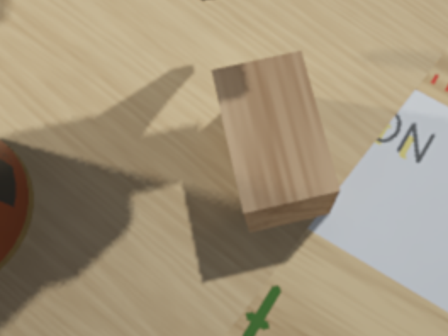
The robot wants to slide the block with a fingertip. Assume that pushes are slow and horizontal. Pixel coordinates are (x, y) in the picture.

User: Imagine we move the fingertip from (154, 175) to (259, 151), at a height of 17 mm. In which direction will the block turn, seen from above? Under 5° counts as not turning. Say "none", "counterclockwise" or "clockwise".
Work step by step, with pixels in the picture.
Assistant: In the picture, it goes mostly right.
The center of mass is at (274, 146).
The push's line passes through the center of mass.
Pushing right, through the center of mass, slides it with almost no turn.
Answer: none
